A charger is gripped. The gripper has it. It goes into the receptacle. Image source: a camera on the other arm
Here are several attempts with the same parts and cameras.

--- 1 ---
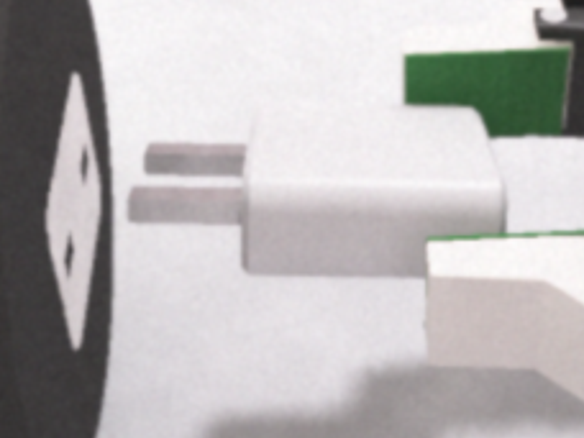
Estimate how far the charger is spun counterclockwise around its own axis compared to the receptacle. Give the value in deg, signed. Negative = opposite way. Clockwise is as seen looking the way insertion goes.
-22
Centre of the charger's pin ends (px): (137, 180)

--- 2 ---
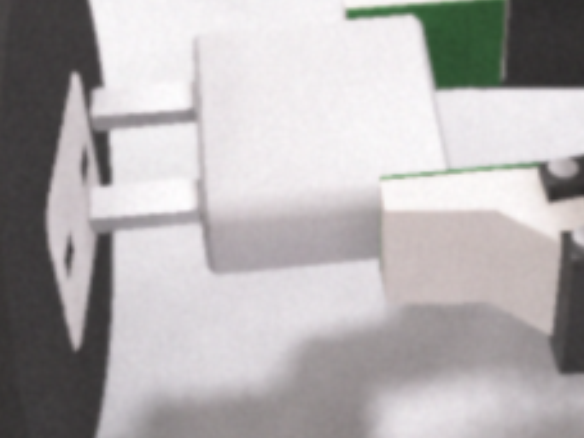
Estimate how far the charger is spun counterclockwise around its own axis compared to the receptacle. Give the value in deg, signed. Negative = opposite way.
9
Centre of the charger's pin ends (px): (90, 159)

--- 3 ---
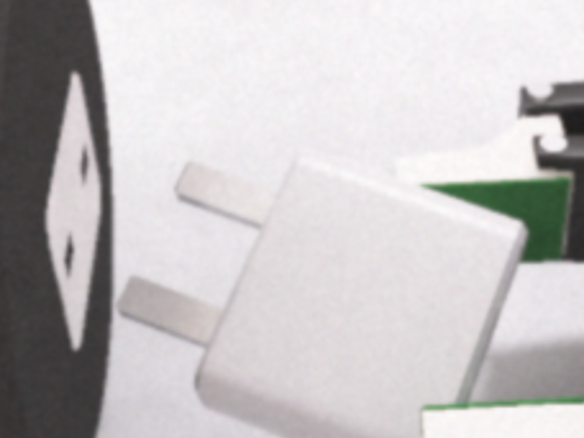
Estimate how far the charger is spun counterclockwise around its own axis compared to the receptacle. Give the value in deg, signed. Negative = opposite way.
25
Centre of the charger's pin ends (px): (153, 235)

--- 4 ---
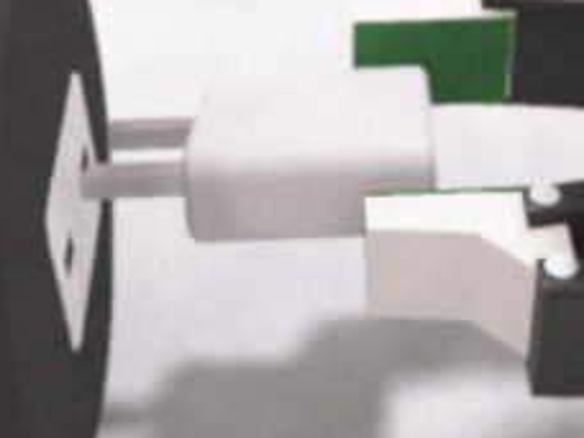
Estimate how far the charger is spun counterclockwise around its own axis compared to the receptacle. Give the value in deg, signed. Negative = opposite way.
-20
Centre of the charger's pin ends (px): (96, 157)

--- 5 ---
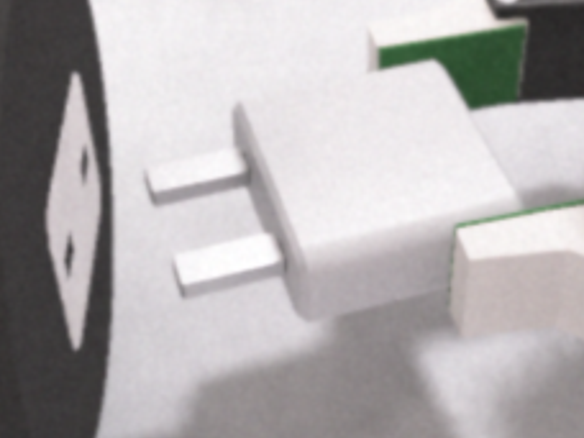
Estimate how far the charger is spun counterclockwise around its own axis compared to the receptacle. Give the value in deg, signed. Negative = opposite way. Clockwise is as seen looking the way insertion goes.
3
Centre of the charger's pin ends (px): (161, 231)
